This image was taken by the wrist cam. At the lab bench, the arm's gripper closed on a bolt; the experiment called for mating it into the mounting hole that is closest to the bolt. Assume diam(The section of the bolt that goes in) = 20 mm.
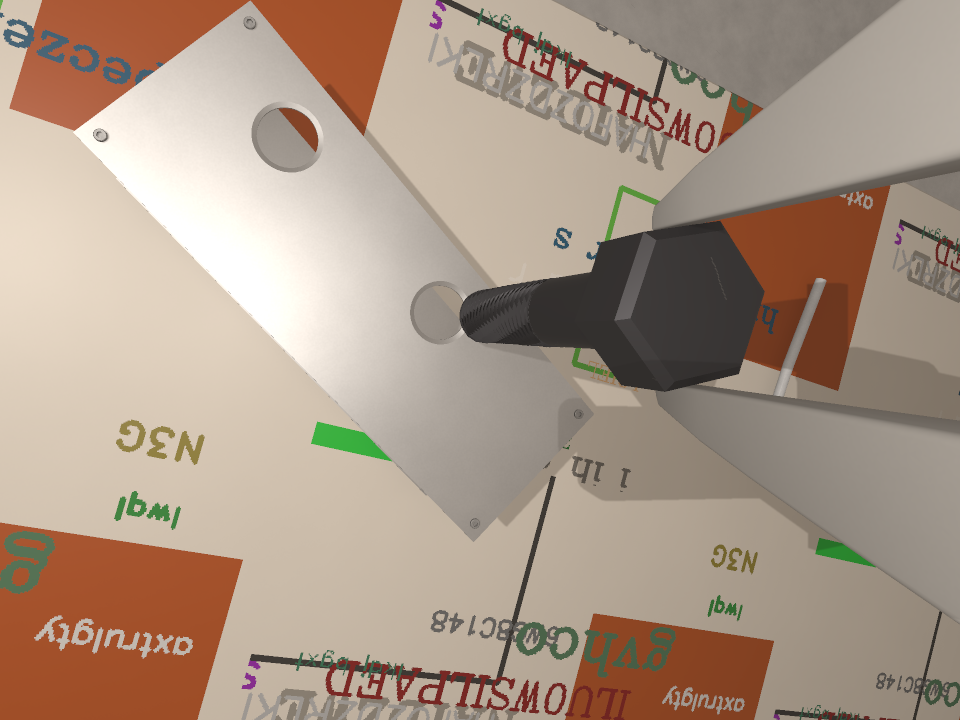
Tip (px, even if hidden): (483, 316)
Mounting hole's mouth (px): (441, 312)
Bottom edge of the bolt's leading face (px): (484, 340)
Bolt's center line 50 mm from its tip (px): (540, 313)
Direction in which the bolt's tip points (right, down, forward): [-0.34, -0.05, 0.94]
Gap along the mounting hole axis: 15.3 mm
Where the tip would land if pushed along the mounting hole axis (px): (470, 316)
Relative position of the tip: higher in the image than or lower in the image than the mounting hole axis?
Lower
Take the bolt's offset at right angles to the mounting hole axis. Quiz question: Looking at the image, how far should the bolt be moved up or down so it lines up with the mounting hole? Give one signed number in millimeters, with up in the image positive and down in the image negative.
+1.6 mm
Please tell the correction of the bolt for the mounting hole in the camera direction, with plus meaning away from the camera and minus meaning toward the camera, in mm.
-11.9 mm
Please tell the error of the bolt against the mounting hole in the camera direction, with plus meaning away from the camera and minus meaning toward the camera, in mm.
+11.9 mm
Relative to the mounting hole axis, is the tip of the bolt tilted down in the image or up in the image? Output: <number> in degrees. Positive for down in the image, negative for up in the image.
1
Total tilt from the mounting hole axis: 1 degree
